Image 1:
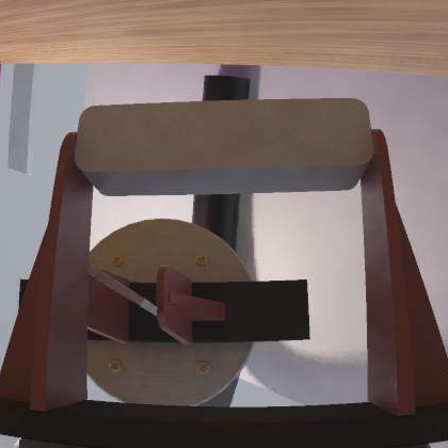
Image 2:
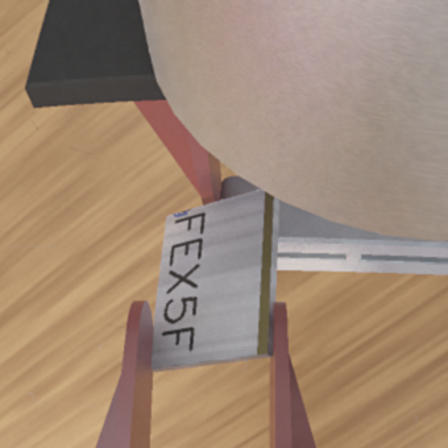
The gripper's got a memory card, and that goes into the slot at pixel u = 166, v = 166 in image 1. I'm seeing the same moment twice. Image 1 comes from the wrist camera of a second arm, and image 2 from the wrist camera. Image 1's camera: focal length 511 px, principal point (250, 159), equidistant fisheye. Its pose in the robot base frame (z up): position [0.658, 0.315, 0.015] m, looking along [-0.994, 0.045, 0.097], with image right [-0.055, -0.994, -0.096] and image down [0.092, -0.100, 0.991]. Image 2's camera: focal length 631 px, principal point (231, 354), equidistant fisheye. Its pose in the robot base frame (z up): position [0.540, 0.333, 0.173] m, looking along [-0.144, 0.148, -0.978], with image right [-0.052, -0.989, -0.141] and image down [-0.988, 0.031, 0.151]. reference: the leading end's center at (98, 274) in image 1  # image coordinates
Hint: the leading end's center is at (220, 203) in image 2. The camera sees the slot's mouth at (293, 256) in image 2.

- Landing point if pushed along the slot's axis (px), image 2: (221, 194)
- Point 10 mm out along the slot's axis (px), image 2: (294, 296)
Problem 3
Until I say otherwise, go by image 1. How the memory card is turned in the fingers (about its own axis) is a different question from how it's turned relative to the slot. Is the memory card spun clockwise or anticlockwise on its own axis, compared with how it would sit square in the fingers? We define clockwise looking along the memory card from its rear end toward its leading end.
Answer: Anticlockwise
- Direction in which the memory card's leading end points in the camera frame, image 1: [0.04, -0.38, -0.92]
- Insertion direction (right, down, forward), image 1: [0.00, -0.38, -0.93]
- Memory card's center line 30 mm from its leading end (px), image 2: (208, 352)
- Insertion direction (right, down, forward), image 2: [0.02, -0.95, 0.32]
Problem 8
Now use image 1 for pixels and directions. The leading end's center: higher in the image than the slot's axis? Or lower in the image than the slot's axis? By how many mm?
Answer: Lower, 26 mm
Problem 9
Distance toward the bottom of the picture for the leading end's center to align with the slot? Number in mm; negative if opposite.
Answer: -26
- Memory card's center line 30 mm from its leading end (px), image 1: (124, 291)
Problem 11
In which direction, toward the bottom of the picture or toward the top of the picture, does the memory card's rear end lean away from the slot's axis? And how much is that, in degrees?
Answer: 0°
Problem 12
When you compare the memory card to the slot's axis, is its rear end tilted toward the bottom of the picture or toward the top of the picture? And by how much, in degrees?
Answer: 0°
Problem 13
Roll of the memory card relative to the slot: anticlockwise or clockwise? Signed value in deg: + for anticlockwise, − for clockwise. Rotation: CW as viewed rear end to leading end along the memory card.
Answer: +30
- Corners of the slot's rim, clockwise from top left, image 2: (238, 252), (348, 254), (346, 260), (238, 258)
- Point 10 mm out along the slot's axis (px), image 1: (172, 181)
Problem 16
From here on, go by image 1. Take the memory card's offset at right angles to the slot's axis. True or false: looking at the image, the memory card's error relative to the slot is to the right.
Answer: False
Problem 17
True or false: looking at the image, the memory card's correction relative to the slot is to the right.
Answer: True
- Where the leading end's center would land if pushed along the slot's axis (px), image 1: (95, 273)
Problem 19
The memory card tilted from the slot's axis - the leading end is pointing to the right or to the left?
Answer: Right
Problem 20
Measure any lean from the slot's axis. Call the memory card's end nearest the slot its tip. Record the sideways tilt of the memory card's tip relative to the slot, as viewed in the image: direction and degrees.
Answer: Right, 3°
